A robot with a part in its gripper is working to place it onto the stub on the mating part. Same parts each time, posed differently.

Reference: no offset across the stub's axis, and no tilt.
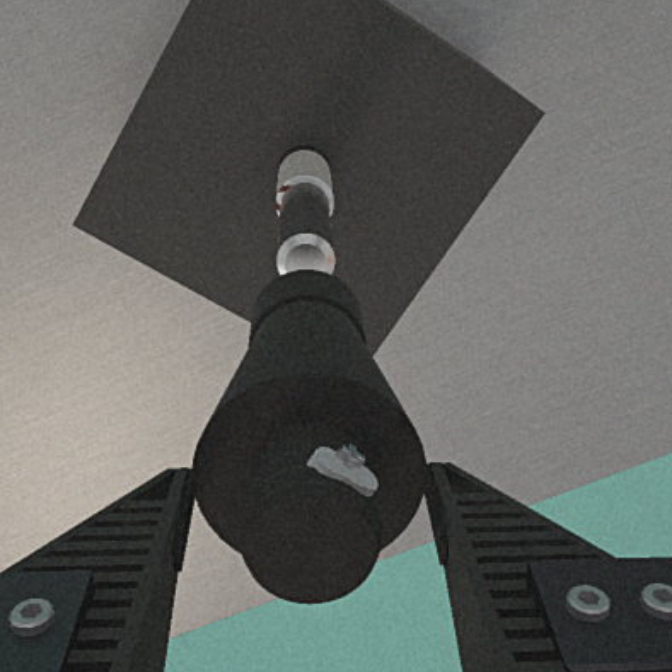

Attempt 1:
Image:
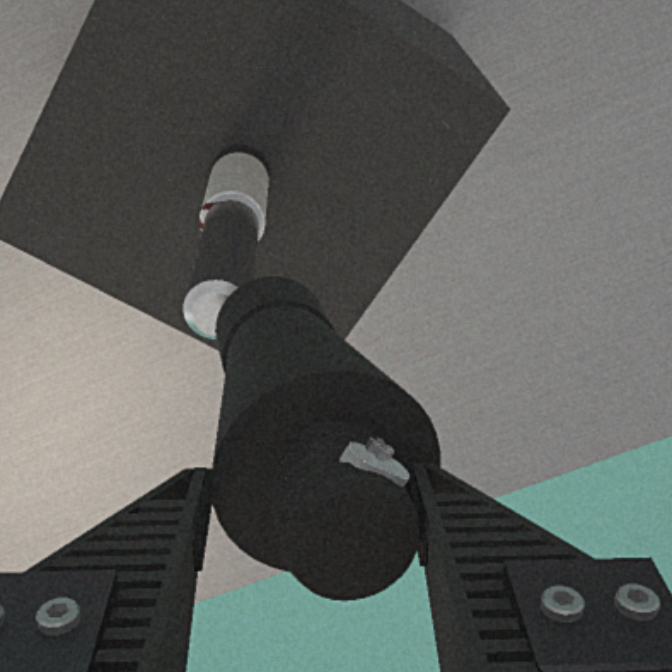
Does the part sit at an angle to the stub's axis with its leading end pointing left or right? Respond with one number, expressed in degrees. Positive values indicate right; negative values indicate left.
-9
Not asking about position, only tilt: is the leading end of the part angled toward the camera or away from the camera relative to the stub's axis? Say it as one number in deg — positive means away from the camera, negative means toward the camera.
+7

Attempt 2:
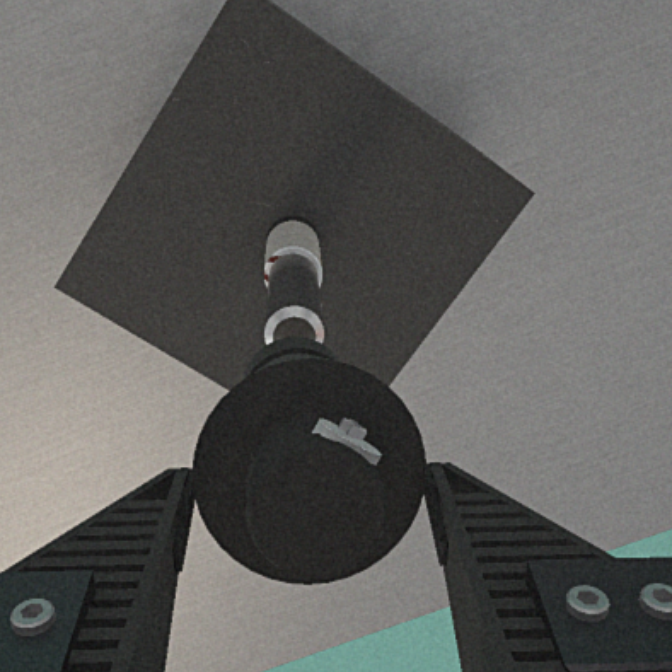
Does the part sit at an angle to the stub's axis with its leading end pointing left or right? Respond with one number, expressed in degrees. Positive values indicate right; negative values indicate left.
-2
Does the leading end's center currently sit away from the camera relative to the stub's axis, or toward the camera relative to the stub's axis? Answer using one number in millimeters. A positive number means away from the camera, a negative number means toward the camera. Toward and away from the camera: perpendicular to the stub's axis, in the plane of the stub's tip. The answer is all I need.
+2.9
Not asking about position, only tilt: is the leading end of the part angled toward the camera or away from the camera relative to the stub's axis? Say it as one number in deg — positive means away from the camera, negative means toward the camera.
+11

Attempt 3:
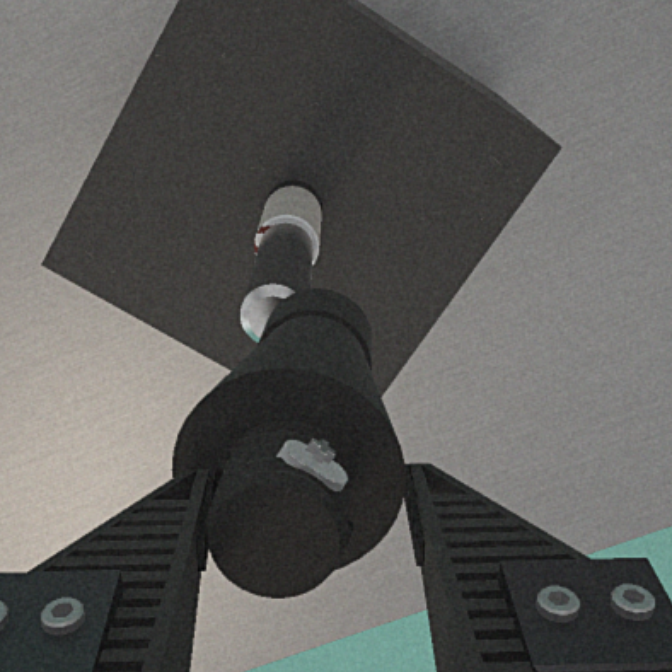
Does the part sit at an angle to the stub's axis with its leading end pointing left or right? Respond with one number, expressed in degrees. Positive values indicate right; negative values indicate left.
+3
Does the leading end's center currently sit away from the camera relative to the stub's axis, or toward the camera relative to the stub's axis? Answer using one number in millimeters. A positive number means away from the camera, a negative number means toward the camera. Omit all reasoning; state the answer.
+2.8
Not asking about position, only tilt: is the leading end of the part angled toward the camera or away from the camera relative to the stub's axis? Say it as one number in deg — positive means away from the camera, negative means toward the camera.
+2
